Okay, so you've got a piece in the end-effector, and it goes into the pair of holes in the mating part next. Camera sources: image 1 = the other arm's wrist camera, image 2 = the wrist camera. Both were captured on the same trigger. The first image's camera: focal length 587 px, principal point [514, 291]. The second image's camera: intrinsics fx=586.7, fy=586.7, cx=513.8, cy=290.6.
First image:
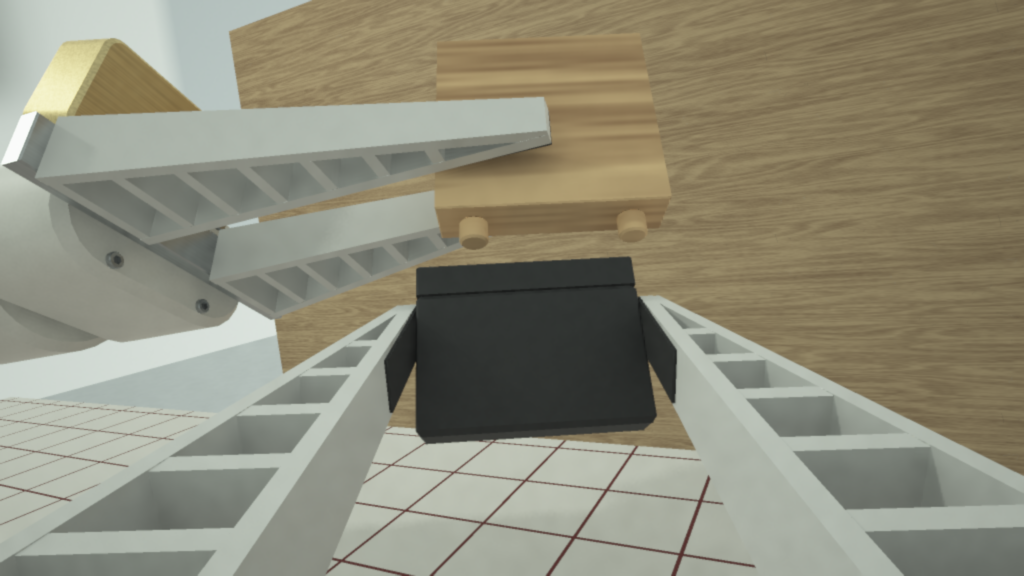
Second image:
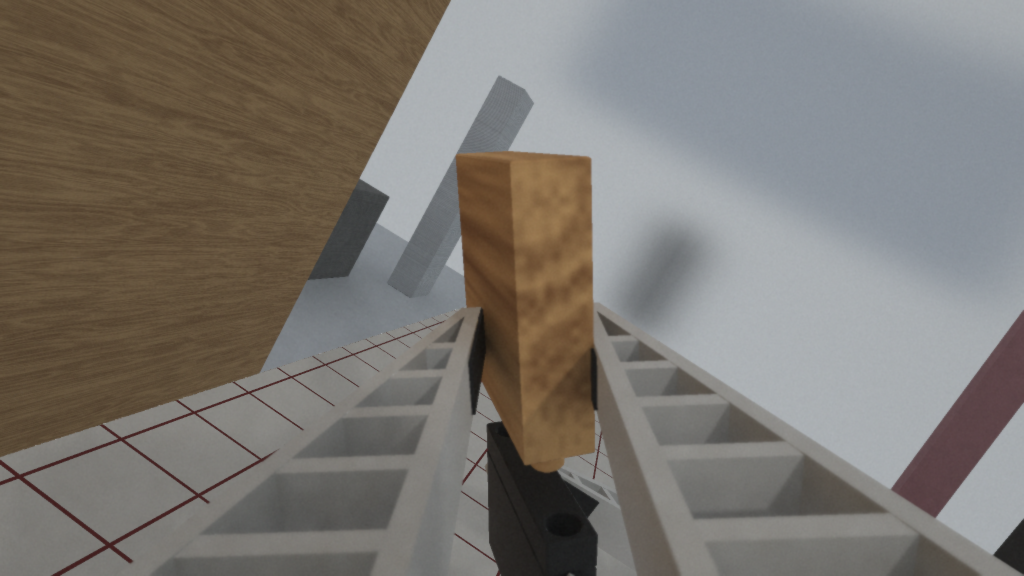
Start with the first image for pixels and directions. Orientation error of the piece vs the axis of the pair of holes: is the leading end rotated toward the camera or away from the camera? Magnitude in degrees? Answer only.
2 degrees toward
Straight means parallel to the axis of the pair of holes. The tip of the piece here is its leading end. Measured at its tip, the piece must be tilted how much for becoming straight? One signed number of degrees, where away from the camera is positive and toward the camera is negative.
+2°
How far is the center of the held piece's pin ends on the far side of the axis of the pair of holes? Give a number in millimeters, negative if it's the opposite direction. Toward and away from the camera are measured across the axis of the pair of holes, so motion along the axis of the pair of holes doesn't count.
1
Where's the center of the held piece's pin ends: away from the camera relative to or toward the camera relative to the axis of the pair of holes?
away
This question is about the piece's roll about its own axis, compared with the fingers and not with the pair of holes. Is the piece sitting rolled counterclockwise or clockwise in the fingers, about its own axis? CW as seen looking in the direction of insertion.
counterclockwise
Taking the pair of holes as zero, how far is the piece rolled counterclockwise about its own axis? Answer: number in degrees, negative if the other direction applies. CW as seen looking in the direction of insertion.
-1
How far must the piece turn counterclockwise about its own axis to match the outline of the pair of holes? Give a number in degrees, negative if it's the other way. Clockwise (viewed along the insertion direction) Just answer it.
1
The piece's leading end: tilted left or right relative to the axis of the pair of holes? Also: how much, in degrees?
1 degree left
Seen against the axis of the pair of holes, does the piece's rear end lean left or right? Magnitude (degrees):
1 degree right
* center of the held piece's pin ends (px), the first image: [553, 240]
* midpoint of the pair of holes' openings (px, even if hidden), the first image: [523, 271]
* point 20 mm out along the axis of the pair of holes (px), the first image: [518, 204]
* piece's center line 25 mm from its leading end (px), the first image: [547, 163]
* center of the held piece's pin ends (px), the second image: [522, 422]
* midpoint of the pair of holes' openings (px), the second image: [533, 469]
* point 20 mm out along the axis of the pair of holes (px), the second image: [533, 395]
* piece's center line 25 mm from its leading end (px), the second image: [518, 329]
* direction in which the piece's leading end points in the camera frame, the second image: [0.05, 0.96, 0.26]
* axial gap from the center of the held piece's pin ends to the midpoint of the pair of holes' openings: 9 mm
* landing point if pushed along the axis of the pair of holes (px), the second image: [522, 452]
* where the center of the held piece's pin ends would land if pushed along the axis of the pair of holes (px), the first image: [557, 269]
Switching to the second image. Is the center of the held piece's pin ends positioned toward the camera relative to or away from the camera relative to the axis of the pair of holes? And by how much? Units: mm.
8 mm away
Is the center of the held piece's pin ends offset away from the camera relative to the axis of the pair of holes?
yes
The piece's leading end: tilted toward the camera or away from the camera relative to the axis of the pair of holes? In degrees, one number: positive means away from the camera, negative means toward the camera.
0
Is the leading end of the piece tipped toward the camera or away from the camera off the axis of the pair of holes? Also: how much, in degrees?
0 degrees
